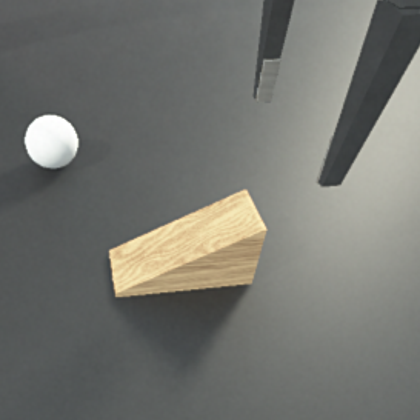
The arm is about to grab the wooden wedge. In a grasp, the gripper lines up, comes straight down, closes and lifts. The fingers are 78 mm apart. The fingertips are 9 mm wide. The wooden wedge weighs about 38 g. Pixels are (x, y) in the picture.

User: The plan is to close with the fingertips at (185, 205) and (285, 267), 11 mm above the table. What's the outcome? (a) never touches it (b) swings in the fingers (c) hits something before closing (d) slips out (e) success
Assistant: d
